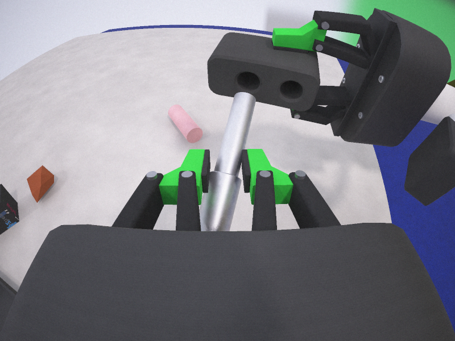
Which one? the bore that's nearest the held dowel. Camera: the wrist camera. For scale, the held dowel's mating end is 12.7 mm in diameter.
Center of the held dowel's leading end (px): (245, 98)
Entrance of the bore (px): (247, 82)
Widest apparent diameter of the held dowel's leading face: 22 px
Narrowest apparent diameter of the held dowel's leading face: 12 px
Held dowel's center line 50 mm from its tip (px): (224, 181)
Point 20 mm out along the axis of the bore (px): (240, 104)
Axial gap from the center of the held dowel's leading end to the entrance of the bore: 8.5 mm
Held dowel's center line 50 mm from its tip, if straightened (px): (222, 170)
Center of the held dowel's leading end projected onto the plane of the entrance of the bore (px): (247, 89)
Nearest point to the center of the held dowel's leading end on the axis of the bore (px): (245, 91)
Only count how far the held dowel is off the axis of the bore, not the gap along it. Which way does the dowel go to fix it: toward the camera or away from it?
Toward the camera, 5.2 mm.
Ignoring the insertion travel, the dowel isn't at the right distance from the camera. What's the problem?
It's too far from the camera.
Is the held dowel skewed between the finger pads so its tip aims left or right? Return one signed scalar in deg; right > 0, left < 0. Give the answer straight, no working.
+14.1
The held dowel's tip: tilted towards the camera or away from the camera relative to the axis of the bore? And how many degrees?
Towards, 16.4°
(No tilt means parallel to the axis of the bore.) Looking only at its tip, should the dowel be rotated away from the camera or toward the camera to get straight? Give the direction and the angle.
Away from the camera, 16.4°
